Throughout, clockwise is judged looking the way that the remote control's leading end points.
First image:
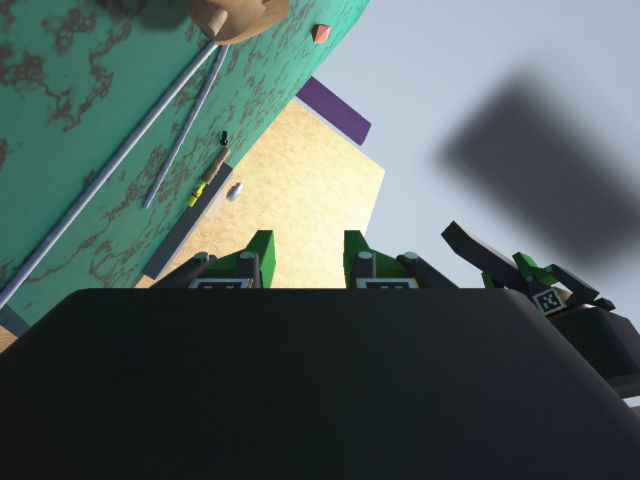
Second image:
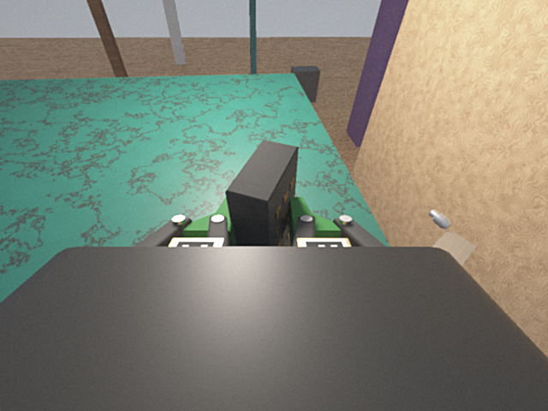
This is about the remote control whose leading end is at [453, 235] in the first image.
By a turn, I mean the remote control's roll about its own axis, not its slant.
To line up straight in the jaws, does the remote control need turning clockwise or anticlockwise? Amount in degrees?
Anticlockwise, 20°
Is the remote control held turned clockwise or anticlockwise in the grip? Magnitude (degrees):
Clockwise, 20°
